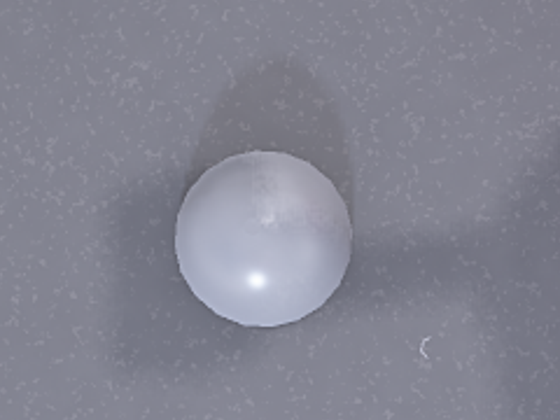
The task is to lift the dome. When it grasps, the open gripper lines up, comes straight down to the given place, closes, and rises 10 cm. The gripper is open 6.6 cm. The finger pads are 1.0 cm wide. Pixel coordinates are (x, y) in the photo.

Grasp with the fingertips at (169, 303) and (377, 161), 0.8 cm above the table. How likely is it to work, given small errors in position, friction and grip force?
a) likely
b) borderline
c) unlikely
a
